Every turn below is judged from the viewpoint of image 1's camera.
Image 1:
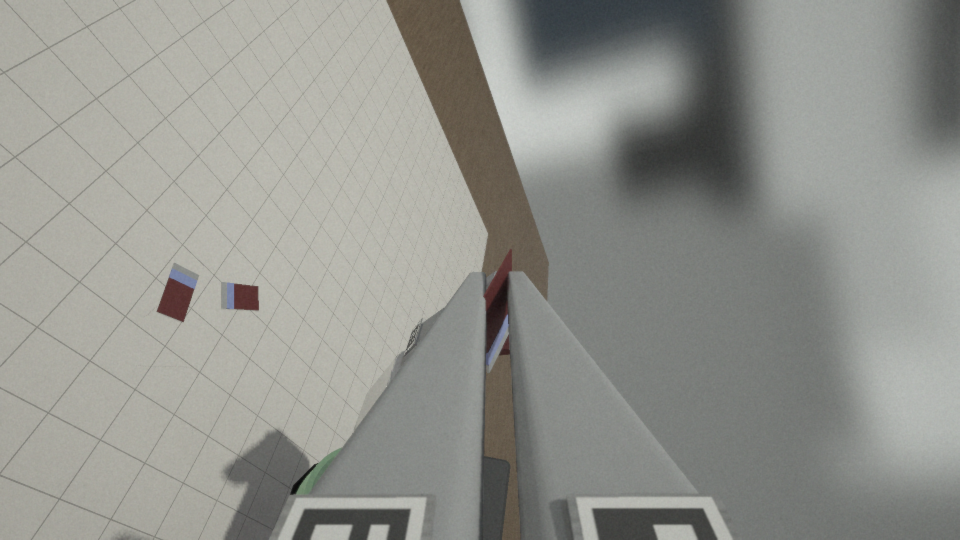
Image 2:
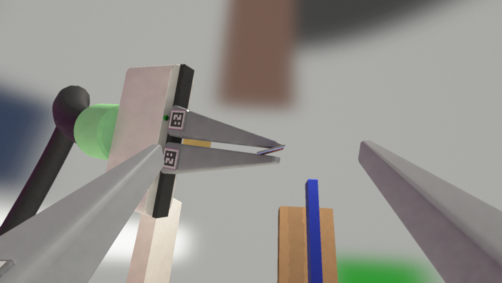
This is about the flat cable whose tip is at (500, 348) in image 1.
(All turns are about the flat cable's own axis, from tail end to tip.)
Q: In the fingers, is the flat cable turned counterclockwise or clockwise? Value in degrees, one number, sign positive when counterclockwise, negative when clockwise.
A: -23
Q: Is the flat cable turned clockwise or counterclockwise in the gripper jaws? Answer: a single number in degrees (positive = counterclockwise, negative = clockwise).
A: -23
